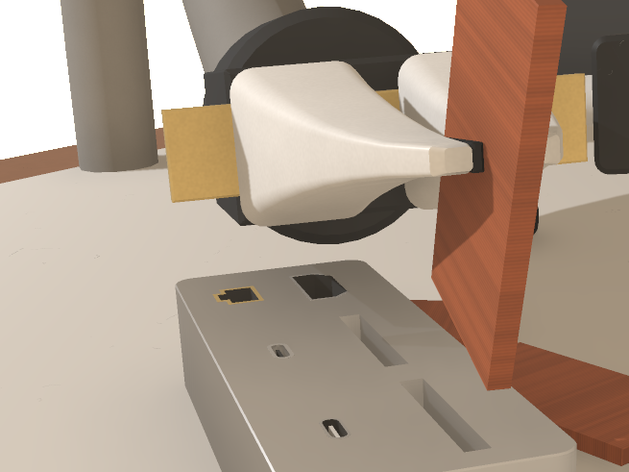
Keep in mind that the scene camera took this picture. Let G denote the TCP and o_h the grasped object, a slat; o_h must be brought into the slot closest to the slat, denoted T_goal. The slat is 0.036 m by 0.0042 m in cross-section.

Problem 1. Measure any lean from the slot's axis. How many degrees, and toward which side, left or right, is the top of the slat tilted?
6 degrees, right
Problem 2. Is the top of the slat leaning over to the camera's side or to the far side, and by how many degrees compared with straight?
To the camera's side, 16 degrees.
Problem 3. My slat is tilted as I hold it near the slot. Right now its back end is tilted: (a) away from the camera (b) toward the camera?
b
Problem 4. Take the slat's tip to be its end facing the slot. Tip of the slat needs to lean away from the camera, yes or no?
No
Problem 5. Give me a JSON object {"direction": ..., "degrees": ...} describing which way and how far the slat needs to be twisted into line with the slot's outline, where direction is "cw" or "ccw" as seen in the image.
{"direction": "ccw", "degrees": 3}
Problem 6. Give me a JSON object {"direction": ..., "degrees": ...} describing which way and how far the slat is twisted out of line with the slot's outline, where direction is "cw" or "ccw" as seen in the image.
{"direction": "cw", "degrees": 3}
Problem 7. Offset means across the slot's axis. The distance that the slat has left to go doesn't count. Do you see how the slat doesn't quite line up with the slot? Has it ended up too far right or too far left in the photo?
It's ended up too far right.
